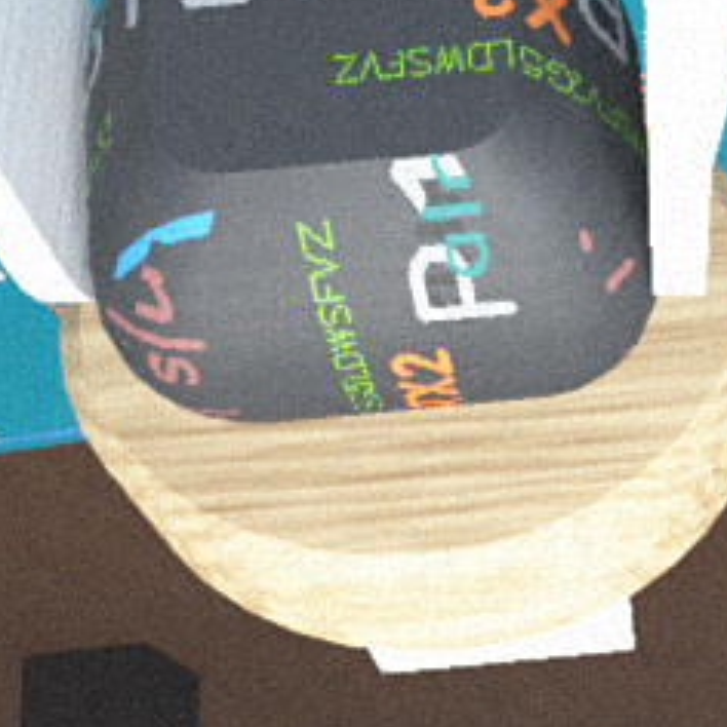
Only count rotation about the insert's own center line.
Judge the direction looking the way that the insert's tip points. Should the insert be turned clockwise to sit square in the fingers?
yes
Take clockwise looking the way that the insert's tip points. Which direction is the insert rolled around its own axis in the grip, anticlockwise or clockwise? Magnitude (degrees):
5 degrees anticlockwise
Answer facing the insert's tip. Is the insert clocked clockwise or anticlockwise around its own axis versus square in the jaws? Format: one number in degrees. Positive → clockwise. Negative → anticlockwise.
5
